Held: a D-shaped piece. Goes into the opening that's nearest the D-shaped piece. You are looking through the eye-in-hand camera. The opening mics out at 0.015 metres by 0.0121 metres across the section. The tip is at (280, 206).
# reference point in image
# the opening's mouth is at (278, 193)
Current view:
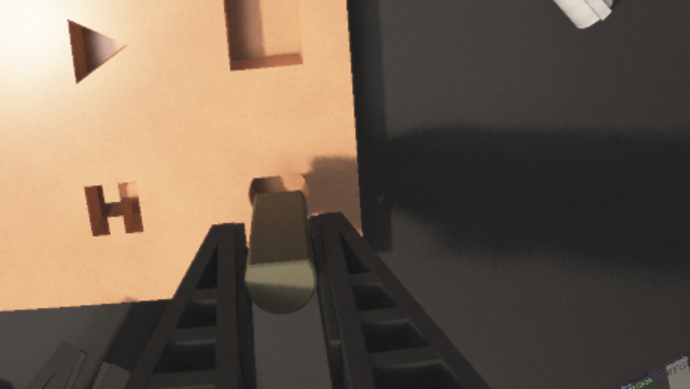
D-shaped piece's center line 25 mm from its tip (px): (280, 237)
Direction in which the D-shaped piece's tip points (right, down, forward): [-0.04, -0.20, 0.98]
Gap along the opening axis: 8.1 mm
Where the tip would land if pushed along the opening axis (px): (278, 195)
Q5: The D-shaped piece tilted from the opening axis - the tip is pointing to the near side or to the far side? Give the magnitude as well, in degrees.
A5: Far side, 5 degrees
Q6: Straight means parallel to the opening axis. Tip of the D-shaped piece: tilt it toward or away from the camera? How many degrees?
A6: Toward, 5°
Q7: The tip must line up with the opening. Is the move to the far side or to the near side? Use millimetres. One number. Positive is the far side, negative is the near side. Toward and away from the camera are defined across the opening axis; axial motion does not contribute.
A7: -0.3
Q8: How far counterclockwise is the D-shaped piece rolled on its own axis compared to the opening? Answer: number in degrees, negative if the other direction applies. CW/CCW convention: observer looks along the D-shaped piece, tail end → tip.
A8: 0
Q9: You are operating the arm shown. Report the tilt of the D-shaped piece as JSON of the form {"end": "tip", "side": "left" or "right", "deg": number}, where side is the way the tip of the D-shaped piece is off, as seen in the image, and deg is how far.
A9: {"end": "tip", "side": "right", "deg": 2}
